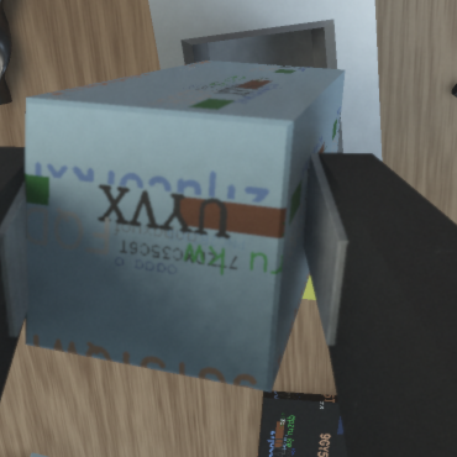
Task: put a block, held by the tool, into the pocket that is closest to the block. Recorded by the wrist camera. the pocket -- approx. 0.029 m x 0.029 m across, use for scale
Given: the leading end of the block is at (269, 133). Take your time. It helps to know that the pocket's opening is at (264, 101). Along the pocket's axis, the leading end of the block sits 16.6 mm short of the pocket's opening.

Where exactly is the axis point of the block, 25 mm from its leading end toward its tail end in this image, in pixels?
(245, 154)

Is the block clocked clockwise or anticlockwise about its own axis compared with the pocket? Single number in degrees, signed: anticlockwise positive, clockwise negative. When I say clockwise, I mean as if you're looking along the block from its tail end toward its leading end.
-9

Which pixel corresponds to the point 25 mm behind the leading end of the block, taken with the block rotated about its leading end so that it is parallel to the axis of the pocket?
(274, 189)

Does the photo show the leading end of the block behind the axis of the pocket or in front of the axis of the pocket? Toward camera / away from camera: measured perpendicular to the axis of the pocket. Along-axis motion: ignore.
behind

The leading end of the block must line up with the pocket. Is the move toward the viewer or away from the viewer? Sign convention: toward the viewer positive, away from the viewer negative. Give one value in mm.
+0.9

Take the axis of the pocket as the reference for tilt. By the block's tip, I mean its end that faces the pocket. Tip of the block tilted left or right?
Right

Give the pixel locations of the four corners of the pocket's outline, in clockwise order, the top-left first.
(191, 47), (325, 29), (334, 152), (209, 166)

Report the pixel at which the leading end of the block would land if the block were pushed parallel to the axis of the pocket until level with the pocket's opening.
(266, 104)

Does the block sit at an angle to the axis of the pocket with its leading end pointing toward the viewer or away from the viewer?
away

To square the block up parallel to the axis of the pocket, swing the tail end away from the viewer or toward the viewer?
away

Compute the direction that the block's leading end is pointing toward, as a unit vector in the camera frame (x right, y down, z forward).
[0.28, -0.18, 0.94]

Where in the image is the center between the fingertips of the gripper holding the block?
(178, 194)

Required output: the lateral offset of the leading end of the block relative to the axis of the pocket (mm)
1.0
